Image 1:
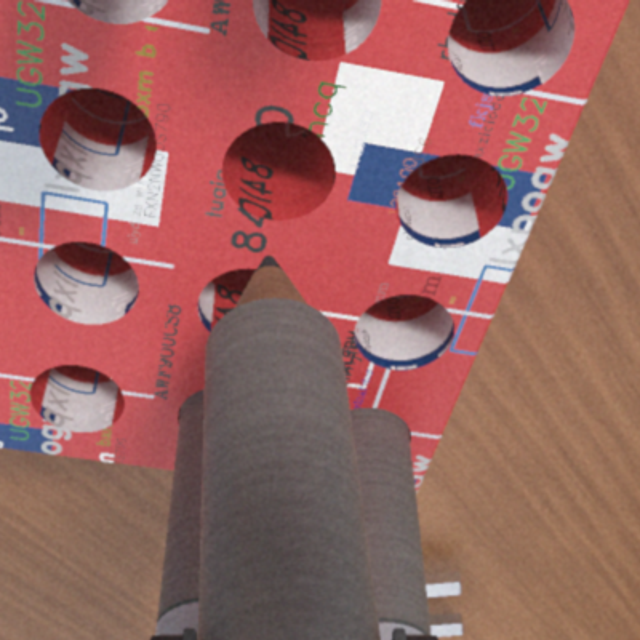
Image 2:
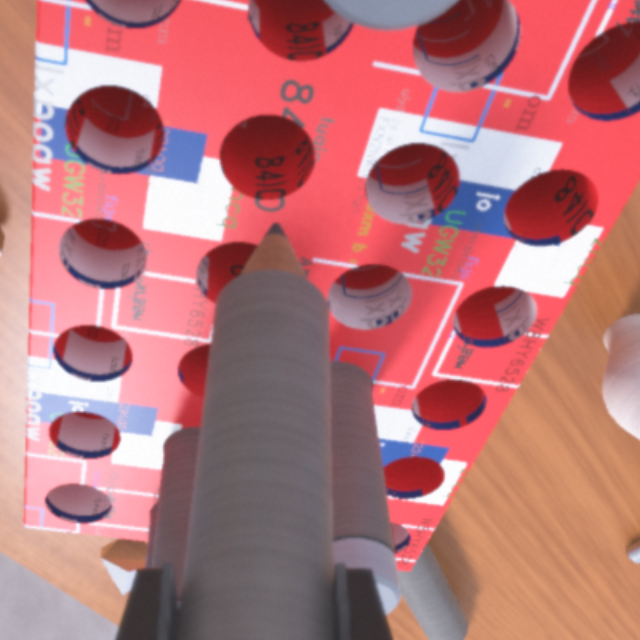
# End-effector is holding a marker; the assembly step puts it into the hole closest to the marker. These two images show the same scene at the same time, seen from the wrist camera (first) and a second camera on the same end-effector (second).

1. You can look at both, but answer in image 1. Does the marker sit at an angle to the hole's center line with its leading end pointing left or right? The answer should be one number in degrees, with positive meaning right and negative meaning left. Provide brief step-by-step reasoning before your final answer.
Leading end at (268, 260)
50 mm back along its center line: (281, 497)
If it were straight, that would be at (261, 513)
The difference has a component of 19.7 px right
At about 8.45 px/mm, that's 19.7 / 8.45 = 2.3 mm
Its back end leans asin(2.3 / 50) = 3° that way, so its leading end points left
Final answer: -3
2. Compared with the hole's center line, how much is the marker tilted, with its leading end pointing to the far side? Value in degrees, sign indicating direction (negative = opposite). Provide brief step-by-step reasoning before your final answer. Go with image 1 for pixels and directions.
If it were straight, the marker would be seen about 37° from end-on
It's seen about 34° from end-on
Its back end leans 37 - 34 = 3° to the near side, so its leading end points to the far side
Final answer: 3
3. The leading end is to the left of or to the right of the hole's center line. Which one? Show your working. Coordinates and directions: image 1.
Leading end at (268, 260), hole at (279, 172)
Gap along the axis ≈ 24.3 mm
Pushed straight in, it lands at (271, 174)
Its miss has a component of 7.7 px left
Scale that way ≈ 5.86 px/mm
Offset = 7.7 / 5.86 = 1.3 mm
Final answer: Left
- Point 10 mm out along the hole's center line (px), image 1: (278, 206)
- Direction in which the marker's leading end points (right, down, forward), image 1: [-0.05, -0.65, 0.76]
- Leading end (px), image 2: (276, 226)
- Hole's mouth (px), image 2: (267, 158)
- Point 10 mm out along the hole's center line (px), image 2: (267, 185)
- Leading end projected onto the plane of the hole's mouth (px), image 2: (273, 157)
